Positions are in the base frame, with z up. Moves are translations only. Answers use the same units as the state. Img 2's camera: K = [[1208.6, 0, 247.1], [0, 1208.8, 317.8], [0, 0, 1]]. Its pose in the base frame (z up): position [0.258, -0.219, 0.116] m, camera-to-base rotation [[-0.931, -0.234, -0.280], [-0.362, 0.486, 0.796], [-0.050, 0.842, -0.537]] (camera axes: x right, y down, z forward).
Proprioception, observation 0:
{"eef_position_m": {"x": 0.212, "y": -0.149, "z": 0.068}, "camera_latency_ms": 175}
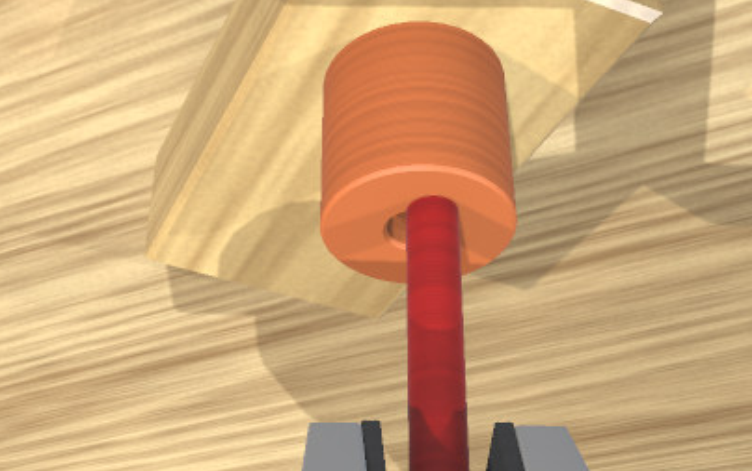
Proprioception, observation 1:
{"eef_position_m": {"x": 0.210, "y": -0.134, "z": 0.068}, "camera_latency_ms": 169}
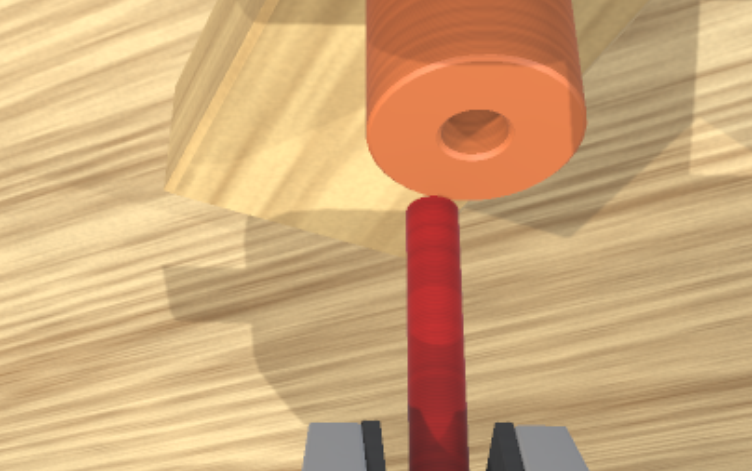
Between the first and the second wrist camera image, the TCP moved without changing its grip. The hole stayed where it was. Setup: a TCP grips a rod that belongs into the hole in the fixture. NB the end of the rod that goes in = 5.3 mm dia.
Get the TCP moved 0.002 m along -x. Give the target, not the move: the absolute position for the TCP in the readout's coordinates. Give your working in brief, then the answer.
Now at {"x": 0.210, "y": -0.134, "z": 0.068}
Move by {"x": -0.002, "y": 0.000, "z": 0.000}
x: 0.210 - 0.002 = 0.208
y: -0.134 + 0.000 = -0.134
z: 0.068 + 0.000 = 0.068
Answer: {"x": 0.208, "y": -0.134, "z": 0.068}
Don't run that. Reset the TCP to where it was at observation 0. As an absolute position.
{"x": 0.212, "y": -0.149, "z": 0.068}
